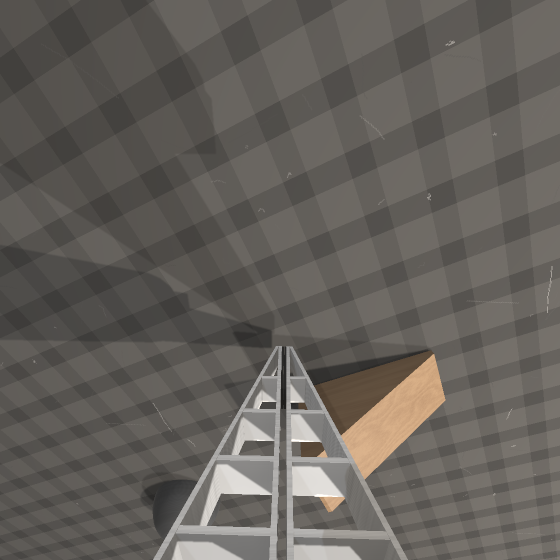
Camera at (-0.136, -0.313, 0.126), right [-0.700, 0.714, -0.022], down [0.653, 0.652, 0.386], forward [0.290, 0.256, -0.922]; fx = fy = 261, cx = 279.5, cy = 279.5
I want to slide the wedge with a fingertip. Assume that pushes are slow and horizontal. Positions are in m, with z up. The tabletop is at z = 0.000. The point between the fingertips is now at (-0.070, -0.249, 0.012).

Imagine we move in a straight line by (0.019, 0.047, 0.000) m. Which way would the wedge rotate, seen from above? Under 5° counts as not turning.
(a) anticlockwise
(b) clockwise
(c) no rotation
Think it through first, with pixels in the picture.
The push goes from (284, 355) to (317, 418).
In the picture, it goes mostly down.
The center of mass is at (357, 420). Projected to the push's height, it's at (356, 415).
The push's line passes left of the center of mass.
Pushing down, left of the center of mass, turns it counterclockwise.
Answer: a

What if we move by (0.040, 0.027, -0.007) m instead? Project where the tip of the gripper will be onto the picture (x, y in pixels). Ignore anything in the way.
(269, 407)

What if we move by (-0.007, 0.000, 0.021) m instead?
(294, 376)
